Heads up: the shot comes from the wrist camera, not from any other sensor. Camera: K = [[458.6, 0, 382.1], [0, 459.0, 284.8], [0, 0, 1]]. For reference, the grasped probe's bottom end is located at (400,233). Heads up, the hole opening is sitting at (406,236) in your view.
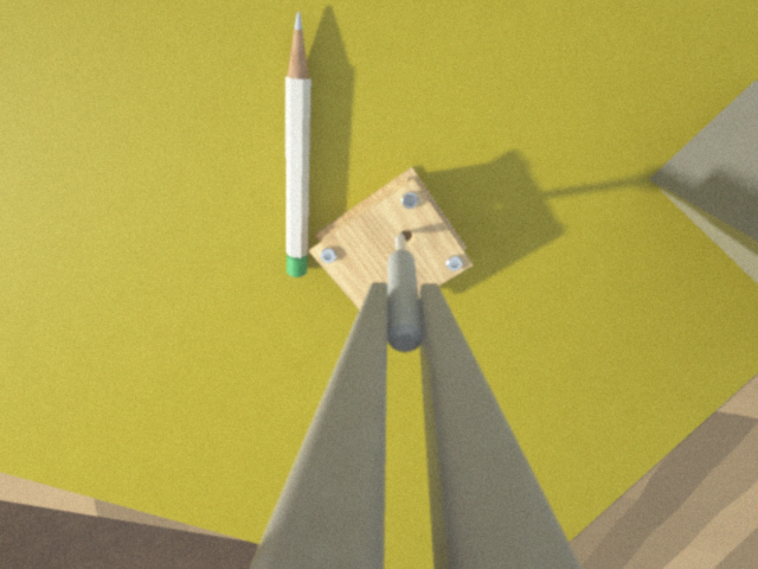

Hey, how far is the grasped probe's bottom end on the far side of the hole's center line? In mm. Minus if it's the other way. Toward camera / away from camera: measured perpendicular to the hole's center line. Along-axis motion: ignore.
-1.8
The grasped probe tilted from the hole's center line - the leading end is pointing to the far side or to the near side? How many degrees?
0 degrees
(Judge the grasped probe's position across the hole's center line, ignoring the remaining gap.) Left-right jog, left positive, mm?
-2.4 mm
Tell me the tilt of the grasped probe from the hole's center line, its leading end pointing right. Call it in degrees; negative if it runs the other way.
0
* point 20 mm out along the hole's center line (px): (408,258)
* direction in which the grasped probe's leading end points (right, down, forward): [0.02, -0.48, 0.88]
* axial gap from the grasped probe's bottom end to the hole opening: 0.2 mm
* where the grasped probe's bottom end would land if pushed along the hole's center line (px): (400,233)
